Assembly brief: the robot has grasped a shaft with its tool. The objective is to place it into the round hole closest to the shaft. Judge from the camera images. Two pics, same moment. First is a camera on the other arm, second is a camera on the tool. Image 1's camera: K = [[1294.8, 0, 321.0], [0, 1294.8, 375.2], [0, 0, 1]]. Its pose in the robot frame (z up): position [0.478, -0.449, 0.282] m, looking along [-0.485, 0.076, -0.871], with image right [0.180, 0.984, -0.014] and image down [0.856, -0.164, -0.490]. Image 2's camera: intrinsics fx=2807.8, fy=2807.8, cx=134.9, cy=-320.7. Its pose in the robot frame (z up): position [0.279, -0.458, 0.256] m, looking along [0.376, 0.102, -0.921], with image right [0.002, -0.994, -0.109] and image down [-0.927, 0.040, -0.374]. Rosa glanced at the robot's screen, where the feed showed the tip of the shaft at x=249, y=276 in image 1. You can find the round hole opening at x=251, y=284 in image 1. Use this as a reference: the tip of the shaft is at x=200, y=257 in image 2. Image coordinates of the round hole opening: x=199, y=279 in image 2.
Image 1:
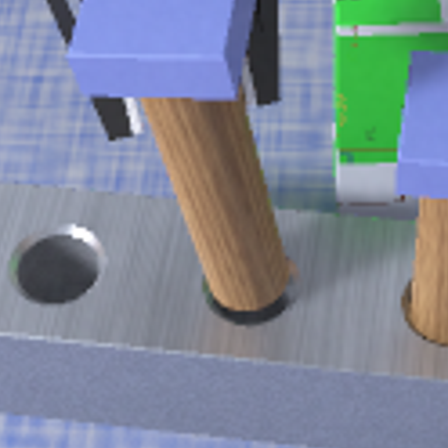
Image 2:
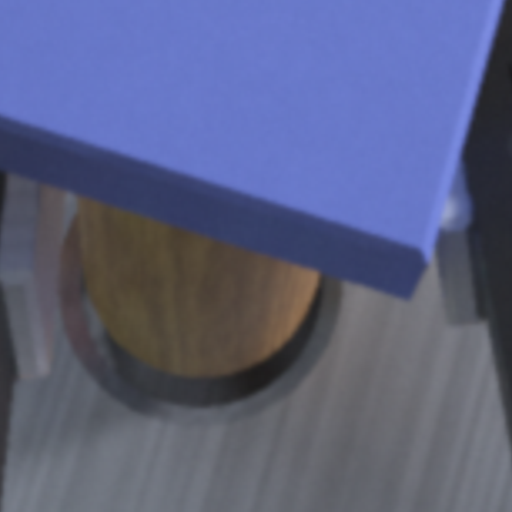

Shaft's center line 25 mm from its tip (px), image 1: x=228, y=210
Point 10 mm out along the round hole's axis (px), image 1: x=249, y=258
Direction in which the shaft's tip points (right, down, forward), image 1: [0.12, 0.47, 0.88]
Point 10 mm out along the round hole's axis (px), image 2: x=187, y=255
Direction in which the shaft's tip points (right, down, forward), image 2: [0.00, 0.38, 0.93]
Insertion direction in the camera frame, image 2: [0.11, 0.37, 0.92]
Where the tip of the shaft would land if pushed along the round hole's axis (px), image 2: x=205, y=268
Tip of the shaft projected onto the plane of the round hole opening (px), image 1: x=250, y=287
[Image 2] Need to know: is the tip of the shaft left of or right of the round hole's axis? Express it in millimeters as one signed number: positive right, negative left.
+0.5
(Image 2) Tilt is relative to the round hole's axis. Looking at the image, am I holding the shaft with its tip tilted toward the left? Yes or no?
Yes
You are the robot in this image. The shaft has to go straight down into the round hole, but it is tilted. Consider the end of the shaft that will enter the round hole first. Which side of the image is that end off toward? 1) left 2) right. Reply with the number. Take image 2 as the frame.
1
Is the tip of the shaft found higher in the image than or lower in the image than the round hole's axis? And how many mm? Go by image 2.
0.9 mm higher
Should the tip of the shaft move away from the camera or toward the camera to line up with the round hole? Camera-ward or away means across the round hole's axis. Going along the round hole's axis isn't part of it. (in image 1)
Away
